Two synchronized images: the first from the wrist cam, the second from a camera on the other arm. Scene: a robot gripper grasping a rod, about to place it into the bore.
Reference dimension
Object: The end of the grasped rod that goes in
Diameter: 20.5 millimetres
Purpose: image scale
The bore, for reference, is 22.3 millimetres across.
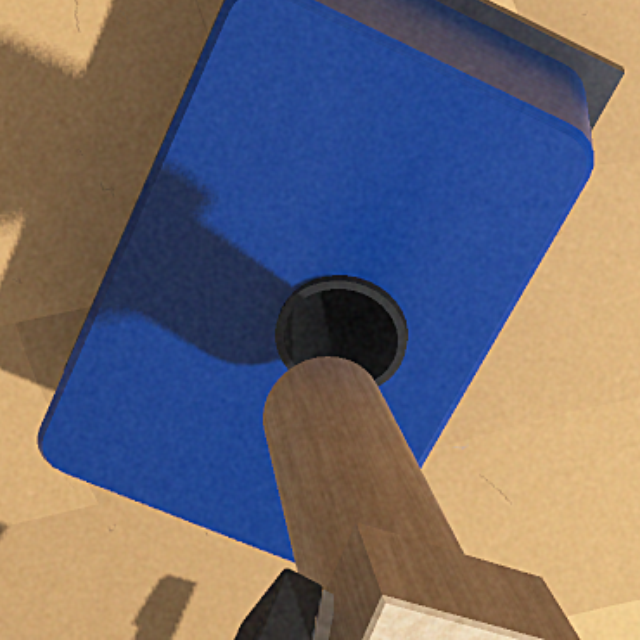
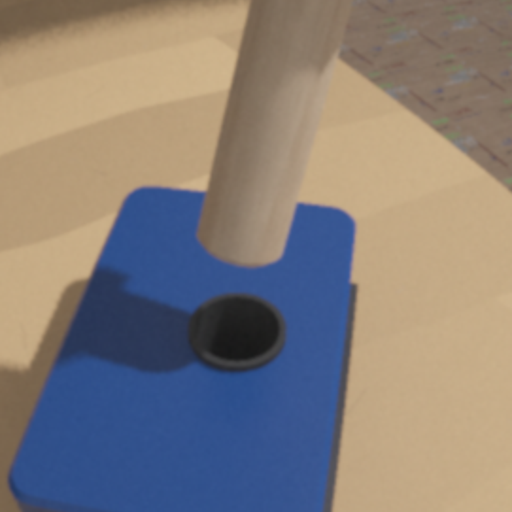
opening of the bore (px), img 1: (341, 339)
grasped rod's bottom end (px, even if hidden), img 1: (322, 409)
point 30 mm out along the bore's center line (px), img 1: (316, 430)
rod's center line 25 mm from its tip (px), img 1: (343, 468)
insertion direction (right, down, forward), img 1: [-0.01, -0.37, 0.93]
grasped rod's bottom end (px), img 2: (237, 249)
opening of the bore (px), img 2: (237, 327)
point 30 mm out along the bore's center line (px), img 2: (237, 241)
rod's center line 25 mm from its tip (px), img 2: (262, 151)
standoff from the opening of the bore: 25.9 mm
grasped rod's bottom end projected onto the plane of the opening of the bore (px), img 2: (237, 323)
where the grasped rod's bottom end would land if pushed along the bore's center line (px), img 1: (343, 332)

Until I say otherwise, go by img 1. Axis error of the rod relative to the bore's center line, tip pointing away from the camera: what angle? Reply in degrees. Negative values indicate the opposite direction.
17

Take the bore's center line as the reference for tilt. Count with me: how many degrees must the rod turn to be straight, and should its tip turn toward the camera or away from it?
17 degrees, toward the camera.

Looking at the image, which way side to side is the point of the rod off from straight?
Left

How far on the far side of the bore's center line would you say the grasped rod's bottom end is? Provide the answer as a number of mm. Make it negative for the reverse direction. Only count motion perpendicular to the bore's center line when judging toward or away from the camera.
-1.6

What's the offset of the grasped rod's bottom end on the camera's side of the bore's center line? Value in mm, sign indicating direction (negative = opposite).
1.6

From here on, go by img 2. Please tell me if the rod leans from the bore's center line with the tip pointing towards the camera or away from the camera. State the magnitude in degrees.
17° towards
